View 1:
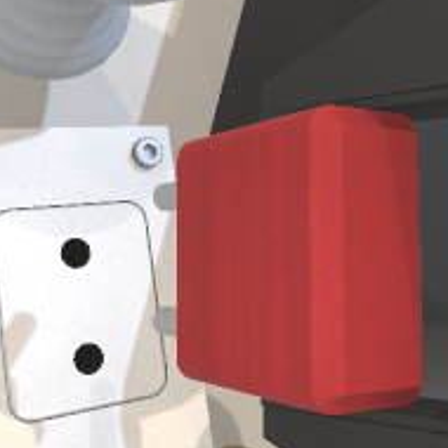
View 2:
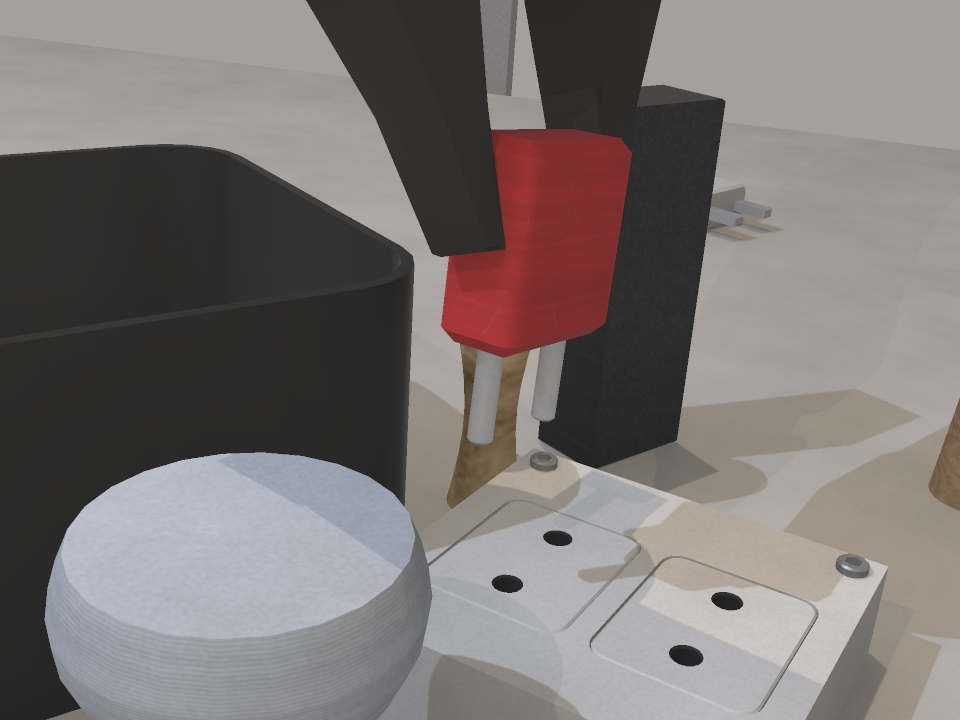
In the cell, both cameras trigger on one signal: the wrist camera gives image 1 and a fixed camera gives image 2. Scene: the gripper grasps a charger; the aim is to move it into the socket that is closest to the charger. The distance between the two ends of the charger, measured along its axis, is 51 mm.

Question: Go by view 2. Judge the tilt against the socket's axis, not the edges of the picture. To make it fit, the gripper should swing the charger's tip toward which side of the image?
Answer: Right
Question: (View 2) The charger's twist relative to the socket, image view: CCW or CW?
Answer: CW
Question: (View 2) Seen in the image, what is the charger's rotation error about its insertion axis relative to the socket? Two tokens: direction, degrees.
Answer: clockwise 6
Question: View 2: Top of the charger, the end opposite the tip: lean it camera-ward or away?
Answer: Camera-ward
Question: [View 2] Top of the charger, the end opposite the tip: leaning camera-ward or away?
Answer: Away
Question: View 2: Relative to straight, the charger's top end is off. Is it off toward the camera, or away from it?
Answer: away
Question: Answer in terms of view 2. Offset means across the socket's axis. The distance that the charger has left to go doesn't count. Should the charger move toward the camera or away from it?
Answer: away
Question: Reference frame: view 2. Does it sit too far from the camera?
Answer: No.
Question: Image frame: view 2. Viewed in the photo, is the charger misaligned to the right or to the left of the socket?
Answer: Left
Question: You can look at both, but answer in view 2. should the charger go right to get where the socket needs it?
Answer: yes
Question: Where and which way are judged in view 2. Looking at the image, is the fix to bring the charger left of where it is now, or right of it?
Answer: The fix is to bring it right.
